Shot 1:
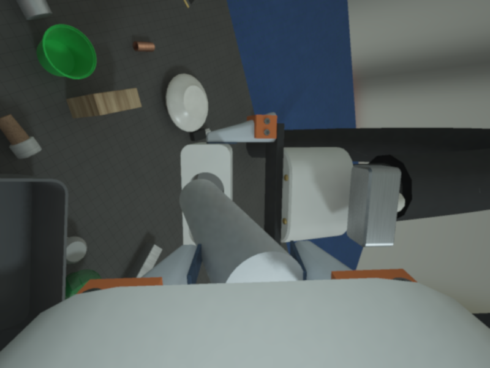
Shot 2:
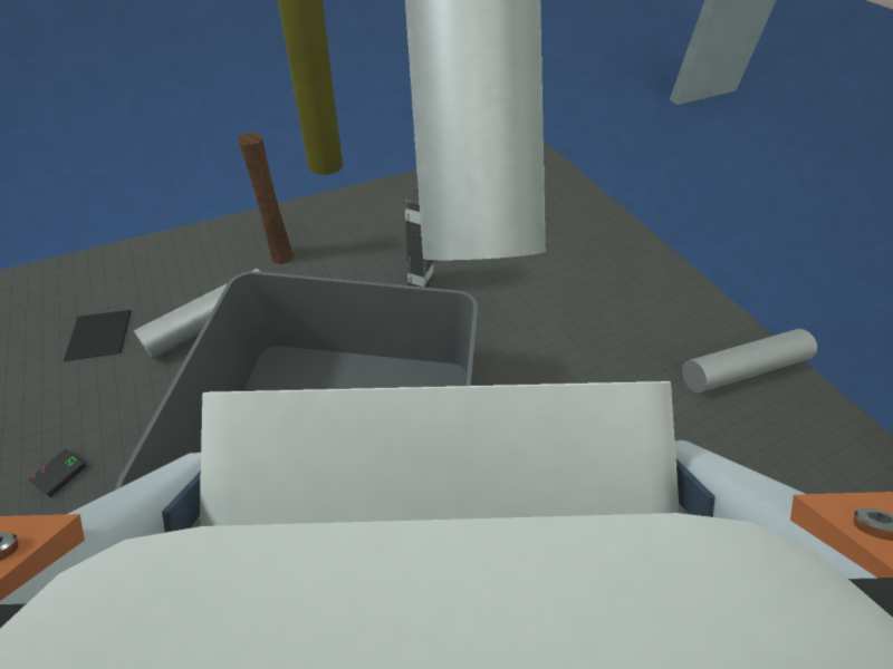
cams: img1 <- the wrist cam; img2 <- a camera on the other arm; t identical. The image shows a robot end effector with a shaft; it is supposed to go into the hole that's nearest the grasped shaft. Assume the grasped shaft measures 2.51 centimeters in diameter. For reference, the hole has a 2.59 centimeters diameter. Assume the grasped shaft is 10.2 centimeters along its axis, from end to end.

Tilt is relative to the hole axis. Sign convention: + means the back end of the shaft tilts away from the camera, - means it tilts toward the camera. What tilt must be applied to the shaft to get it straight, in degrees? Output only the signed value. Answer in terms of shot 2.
+18
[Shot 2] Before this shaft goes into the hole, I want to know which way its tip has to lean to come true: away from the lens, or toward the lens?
Toward the lens
